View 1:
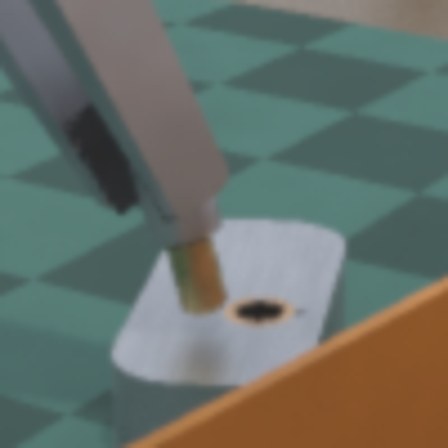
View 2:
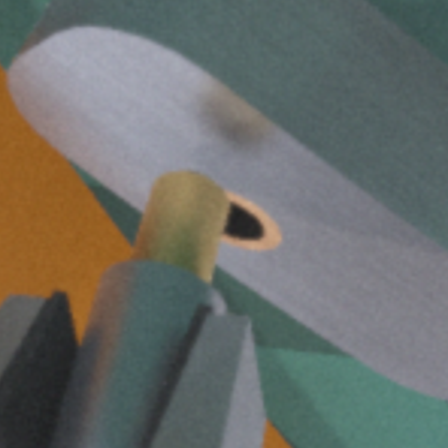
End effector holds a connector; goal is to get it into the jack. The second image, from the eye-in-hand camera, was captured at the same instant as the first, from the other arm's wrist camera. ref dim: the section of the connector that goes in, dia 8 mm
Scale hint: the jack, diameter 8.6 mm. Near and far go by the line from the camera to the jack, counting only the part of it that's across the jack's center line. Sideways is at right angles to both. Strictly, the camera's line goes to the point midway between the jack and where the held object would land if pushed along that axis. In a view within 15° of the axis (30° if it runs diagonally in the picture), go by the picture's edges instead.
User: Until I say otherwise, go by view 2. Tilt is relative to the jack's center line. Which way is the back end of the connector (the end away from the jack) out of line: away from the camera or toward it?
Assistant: Toward it
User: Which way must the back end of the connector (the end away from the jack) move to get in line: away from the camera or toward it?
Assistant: Away from the camera
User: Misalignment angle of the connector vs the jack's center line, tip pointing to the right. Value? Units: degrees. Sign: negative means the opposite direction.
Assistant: -8.1
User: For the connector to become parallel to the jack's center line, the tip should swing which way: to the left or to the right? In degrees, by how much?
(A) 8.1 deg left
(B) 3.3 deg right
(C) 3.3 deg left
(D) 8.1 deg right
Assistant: D
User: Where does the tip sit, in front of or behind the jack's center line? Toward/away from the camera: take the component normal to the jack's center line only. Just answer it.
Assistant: in front
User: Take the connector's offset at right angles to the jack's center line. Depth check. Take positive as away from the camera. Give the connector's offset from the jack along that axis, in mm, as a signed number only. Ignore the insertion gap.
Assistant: -10.2
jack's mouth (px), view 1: (259, 311)
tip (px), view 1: (206, 309)
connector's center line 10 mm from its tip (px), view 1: (192, 254)
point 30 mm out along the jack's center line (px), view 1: (259, 148)
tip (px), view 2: (193, 187)
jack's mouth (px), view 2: (228, 218)
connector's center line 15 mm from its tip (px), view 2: (160, 307)
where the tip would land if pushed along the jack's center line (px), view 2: (206, 160)
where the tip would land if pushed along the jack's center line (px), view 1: (206, 328)
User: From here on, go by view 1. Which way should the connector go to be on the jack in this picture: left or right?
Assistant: right
